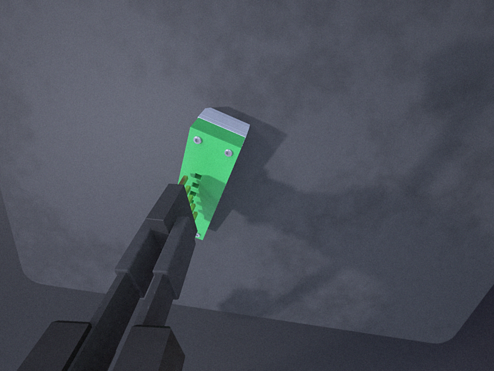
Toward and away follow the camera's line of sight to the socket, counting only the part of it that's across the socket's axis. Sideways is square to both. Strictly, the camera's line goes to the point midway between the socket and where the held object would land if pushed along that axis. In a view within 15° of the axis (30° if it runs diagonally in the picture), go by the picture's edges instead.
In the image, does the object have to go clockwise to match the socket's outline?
Yes.
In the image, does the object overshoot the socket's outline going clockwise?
No.
